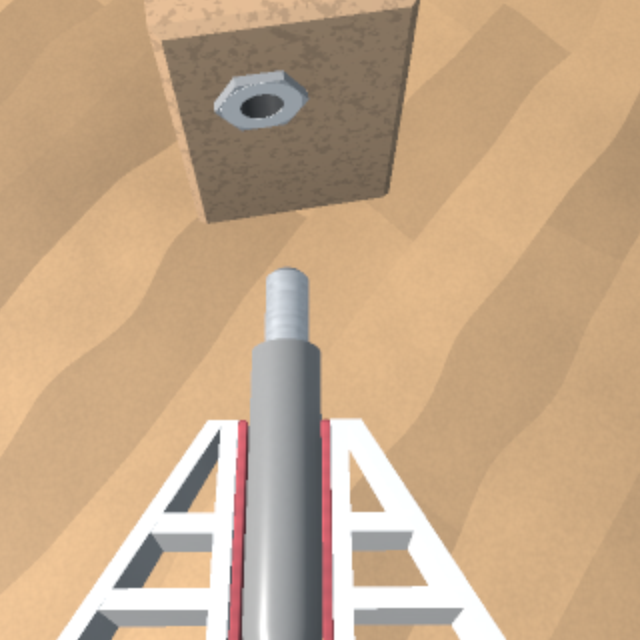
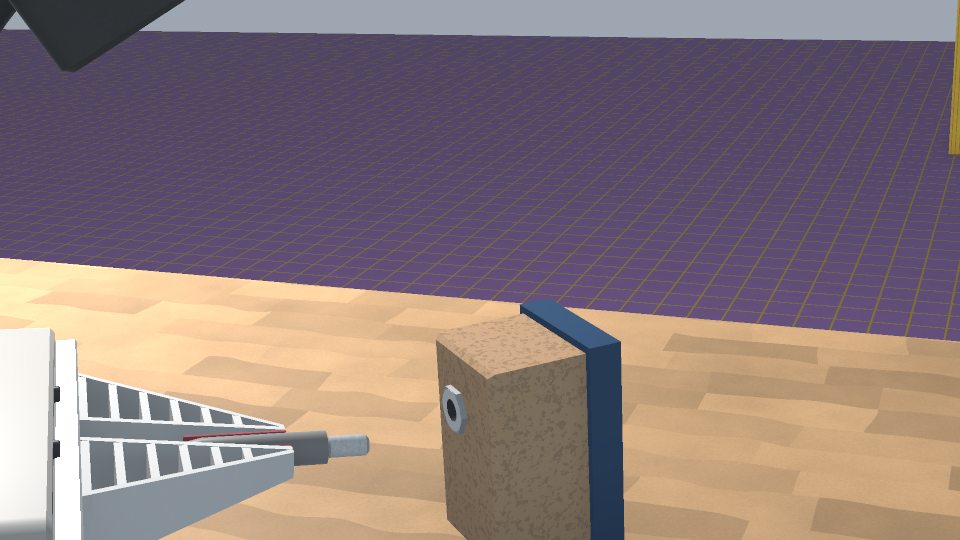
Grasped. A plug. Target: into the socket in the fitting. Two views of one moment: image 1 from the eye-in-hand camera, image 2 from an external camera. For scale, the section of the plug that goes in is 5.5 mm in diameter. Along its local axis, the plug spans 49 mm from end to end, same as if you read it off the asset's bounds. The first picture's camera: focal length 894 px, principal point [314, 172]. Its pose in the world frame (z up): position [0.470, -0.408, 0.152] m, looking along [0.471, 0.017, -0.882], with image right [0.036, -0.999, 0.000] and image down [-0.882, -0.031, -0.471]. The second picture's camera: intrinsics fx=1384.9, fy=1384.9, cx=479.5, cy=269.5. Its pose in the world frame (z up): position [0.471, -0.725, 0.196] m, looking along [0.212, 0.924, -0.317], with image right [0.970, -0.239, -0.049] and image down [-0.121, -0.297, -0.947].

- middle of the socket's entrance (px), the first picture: [262, 106]
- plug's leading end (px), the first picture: [287, 274]
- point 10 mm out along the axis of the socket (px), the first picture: [272, 168]
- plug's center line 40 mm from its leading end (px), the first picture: [283, 610]
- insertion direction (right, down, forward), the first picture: [-0.17, -0.87, 0.46]
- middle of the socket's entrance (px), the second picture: [451, 410]
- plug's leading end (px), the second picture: [368, 444]
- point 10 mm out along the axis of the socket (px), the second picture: [416, 418]
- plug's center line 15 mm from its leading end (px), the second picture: [310, 448]
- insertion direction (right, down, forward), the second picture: [0.90, -0.18, 0.39]
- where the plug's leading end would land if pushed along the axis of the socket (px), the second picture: [452, 424]
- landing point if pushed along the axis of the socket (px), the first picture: [262, 121]

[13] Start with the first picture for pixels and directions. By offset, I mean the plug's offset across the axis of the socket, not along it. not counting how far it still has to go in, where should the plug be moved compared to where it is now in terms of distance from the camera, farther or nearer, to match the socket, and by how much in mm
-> nearer, 4.0 mm

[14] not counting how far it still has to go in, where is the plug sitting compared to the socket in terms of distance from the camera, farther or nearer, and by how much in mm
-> farther, 4.0 mm

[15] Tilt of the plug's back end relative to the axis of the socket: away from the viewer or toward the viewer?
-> toward

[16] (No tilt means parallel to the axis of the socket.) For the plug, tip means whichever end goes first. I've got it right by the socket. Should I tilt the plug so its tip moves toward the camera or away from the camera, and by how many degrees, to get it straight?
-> Tip toward the camera, 6.9°
